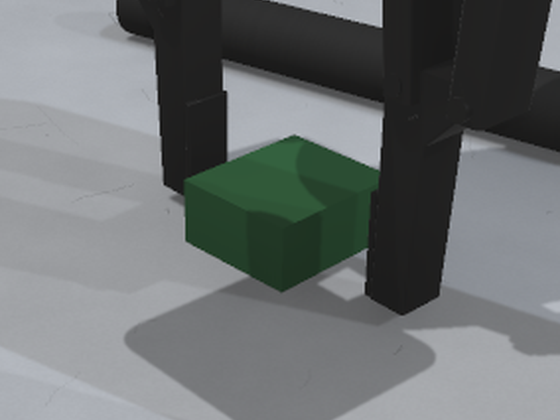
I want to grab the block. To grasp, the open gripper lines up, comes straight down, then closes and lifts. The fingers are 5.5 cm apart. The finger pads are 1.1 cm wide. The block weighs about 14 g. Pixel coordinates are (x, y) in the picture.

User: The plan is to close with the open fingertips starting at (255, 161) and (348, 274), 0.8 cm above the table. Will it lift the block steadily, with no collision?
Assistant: Yes.
